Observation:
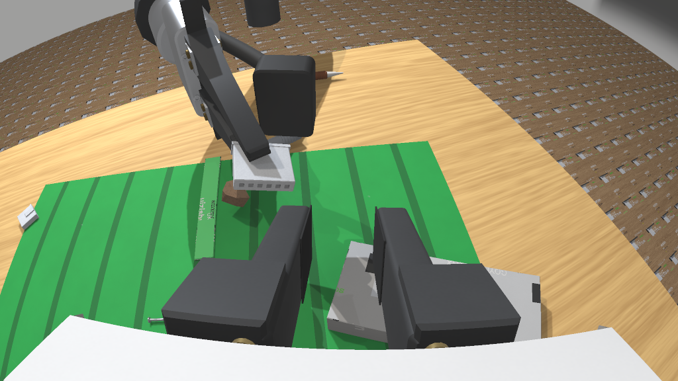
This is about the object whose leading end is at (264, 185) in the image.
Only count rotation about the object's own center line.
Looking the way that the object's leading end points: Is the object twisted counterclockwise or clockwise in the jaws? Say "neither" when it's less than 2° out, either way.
counterclockwise
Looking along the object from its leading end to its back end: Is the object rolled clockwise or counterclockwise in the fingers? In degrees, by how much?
clockwise, 16°
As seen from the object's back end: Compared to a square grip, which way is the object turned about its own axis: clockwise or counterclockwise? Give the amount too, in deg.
counterclockwise, 16°
